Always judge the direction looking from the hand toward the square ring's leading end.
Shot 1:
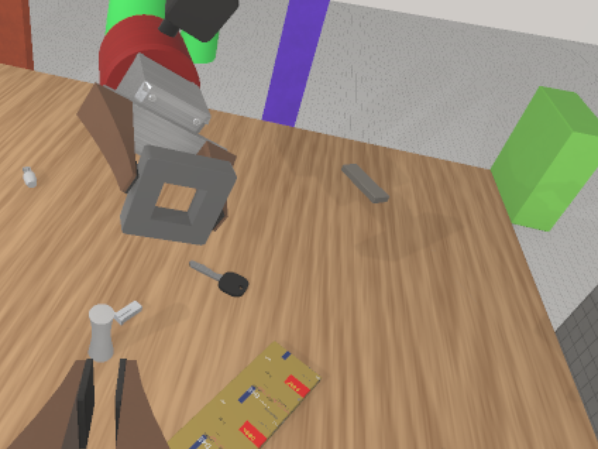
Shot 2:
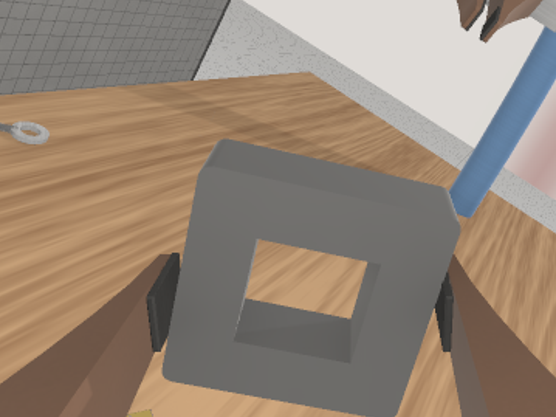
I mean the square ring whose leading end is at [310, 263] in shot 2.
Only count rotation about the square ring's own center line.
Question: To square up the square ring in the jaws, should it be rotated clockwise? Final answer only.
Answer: No

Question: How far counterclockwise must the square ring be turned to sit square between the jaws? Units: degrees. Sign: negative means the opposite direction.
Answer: +14.4
